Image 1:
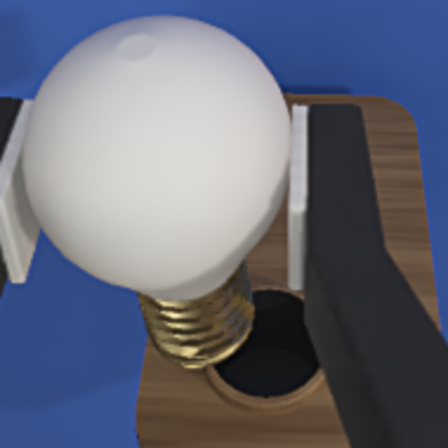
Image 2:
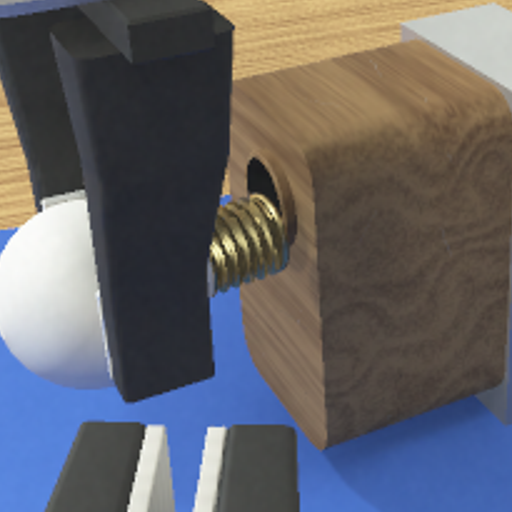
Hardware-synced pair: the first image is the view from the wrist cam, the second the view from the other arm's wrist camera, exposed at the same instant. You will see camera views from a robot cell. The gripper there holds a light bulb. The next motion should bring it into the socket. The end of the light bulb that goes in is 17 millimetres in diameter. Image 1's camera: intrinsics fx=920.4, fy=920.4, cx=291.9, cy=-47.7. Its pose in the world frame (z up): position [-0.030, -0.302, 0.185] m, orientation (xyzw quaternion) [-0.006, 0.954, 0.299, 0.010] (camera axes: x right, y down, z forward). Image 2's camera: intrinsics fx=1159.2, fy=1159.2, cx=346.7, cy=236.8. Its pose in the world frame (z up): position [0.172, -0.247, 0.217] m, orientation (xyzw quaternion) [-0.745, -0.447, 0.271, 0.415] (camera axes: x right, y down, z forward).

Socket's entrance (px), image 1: [267, 340]
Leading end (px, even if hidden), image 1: [201, 320]
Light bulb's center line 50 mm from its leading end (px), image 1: [144, 80]
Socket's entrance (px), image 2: [264, 201]
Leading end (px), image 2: [270, 231]
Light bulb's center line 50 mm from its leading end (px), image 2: [28, 315]
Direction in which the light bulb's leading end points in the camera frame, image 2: [0.84, -0.30, 0.44]
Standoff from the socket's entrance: 3.2 mm
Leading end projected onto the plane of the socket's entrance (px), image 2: [285, 227]
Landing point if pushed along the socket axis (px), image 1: [202, 332]
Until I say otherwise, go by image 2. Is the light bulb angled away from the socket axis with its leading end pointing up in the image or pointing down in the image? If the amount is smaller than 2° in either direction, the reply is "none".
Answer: Up
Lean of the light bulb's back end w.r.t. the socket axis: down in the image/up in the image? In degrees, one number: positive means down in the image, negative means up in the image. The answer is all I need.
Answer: 3.2
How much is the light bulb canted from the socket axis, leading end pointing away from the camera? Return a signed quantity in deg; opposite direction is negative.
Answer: 4.5
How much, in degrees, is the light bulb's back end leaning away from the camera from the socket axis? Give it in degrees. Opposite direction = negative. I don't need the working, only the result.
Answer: -4.5
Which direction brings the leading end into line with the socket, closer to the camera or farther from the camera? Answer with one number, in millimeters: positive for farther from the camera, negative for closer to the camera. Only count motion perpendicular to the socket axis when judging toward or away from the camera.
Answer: 8.2
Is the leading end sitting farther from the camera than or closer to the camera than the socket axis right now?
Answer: Closer
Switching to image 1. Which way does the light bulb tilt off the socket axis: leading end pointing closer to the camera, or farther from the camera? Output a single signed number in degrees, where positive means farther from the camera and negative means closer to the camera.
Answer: -1.1
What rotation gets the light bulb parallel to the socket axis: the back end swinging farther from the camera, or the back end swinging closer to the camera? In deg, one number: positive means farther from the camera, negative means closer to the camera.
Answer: -1.1
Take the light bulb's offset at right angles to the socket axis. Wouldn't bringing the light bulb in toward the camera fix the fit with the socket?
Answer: Yes
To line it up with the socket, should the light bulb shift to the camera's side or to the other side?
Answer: the camera's side
